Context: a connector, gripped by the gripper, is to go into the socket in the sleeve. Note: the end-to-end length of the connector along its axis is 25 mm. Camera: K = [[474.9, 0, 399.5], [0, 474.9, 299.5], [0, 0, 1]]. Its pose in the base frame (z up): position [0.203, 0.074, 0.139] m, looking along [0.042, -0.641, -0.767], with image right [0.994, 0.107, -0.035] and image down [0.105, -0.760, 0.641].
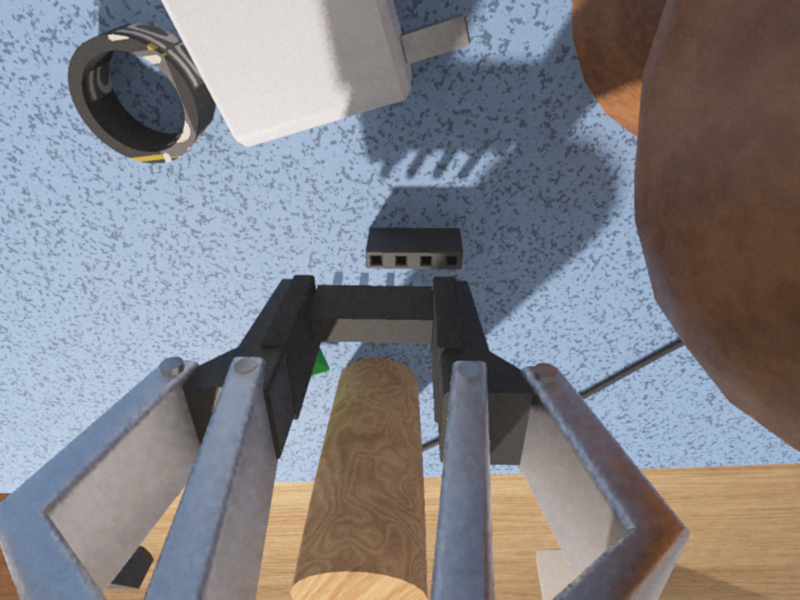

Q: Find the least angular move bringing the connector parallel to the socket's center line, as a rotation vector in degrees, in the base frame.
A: [1, 0, 0]
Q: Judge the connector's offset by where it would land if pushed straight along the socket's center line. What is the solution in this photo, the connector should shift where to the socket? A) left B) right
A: B
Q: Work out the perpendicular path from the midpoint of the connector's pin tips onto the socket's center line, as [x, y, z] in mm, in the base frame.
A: [10.9, 2.1, 0.0]
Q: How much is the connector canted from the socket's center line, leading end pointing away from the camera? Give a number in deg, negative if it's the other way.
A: 0.5
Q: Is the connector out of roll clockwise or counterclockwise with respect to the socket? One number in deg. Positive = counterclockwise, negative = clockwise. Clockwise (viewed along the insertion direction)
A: -0.2
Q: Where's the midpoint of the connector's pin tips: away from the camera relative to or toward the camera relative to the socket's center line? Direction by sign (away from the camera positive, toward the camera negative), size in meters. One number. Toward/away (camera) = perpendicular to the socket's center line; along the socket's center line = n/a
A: 0.0016
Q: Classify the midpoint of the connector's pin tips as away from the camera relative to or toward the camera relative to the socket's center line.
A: Away
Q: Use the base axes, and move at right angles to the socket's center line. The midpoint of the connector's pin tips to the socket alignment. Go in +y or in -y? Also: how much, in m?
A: +y, 0.0021 m
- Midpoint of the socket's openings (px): (414, 261)
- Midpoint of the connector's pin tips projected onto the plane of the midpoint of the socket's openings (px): (379, 262)
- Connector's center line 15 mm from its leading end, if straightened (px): (374, 307)
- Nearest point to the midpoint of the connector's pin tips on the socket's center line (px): (413, 273)
